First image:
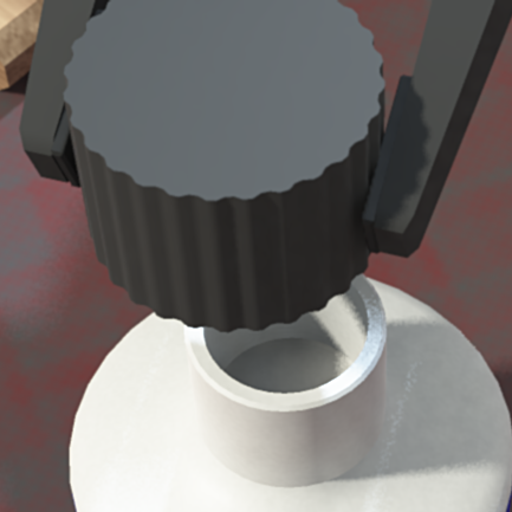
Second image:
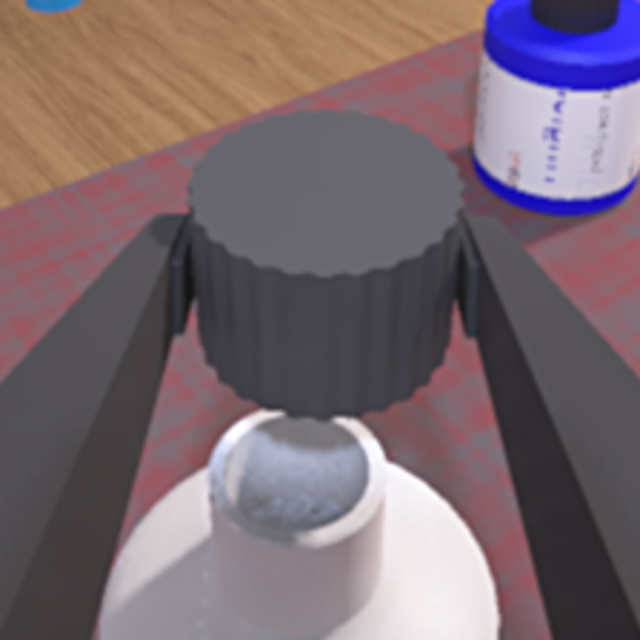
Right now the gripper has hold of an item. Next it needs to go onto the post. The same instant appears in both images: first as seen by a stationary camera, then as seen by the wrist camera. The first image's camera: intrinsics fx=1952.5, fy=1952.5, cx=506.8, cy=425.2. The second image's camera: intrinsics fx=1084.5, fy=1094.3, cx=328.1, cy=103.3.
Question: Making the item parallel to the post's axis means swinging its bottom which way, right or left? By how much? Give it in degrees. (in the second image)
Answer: 0°

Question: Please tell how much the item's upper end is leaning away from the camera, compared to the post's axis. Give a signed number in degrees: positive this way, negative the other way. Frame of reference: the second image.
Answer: -1

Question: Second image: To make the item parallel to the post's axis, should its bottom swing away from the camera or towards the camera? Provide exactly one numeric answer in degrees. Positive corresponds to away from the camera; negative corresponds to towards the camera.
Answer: -1

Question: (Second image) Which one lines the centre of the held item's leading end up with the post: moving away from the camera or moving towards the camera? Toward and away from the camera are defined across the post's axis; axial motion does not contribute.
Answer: towards

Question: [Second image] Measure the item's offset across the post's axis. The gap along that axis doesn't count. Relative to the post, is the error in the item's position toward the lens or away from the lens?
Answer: Away from the lens
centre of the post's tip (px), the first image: (285, 324)
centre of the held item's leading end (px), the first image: (237, 214)
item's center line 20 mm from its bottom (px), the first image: (225, 78)
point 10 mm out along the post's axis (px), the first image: (282, 271)
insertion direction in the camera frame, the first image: [-0.06, 0.53, 0.85]
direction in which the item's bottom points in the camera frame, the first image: [-0.06, 0.55, 0.84]
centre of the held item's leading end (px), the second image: (324, 322)
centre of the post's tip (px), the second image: (297, 469)
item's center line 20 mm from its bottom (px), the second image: (325, 184)
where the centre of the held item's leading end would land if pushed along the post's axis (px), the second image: (324, 452)
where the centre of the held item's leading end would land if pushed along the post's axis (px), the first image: (248, 335)

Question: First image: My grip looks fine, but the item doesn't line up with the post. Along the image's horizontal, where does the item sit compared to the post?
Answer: To the left of it.

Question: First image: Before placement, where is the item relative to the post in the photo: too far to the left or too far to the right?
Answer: It's too far to the left.

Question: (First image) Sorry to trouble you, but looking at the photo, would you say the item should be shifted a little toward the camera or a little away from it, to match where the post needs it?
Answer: away

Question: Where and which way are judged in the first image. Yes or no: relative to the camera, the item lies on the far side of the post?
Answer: No
